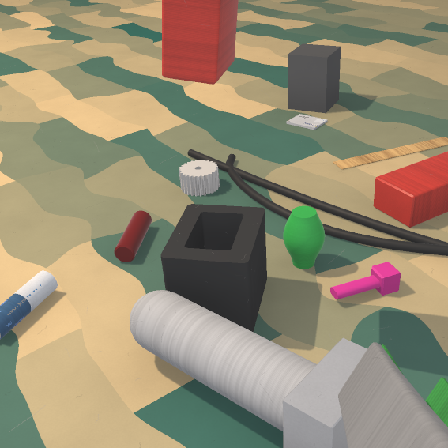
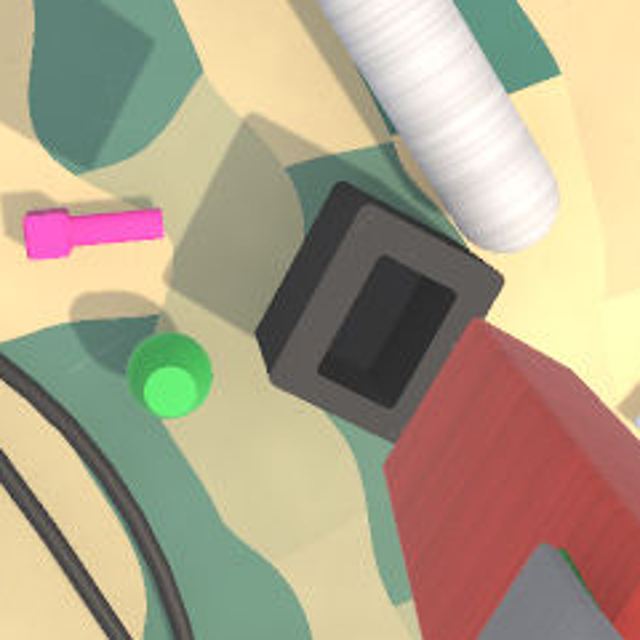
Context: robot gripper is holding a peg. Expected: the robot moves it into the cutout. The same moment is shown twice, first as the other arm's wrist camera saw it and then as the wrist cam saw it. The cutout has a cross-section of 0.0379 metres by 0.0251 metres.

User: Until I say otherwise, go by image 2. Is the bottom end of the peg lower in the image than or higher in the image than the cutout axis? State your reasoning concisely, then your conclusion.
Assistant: Leading end at (477, 420), cutout at (386, 333)
Gap along the axis ≈ 89.0 mm
Pushed straight in, it lands at (393, 318)
Its miss has a component of 15.1 px up in the image
Scale that way ≈ 3.53 px/mm
Offset = 15.1 / 3.53 = 4.3 mm
Answer: Higher
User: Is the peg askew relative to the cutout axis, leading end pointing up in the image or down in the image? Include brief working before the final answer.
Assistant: Leading end at (477, 420)
50 mm back along its center line: (522, 504)
If it were straight, that would be at (555, 517)
The difference has a component of 13.1 px up in the image
At about 5.66 px/mm, that's 13.1 / 5.66 = 2.3 mm
Its rear end leans asin(2.3 / 50) = 3° that way, so its leading end points down in the image
Answer: Down
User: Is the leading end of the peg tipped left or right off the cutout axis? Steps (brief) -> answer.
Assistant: Leading end at (477, 420)
50 mm back along its center line: (522, 504)
If it were straight, that would be at (555, 517)
The difference has a component of 33.3 px left
At about 5.91 px/mm, that's 33.3 / 5.91 = 5.6 mm
Its rear end leans asin(5.6 / 50) = 6° that way, so its leading end points right
Answer: Right
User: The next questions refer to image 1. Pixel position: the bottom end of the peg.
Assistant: (199, 69)
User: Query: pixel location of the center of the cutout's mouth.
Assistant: (215, 230)
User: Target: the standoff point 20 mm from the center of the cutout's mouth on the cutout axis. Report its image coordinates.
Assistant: (212, 197)
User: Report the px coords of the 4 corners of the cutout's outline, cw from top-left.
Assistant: (201, 211), (244, 213), (230, 250), (183, 247)
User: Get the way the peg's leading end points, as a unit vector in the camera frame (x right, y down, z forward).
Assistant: [-0.07, 0.84, 0.54]
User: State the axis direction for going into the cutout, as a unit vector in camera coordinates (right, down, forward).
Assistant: [0.05, 0.85, 0.53]
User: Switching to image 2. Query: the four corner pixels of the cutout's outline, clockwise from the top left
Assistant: (381, 252), (459, 293), (392, 411), (314, 372)
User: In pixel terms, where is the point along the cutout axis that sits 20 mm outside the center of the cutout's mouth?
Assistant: (401, 352)
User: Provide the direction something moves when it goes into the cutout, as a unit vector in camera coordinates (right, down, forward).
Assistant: [-0.11, -0.26, 0.96]
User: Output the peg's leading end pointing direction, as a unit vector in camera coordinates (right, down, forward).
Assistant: [0.00, -0.22, 0.98]
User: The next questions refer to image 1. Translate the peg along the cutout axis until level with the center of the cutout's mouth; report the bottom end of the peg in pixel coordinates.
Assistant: (213, 234)
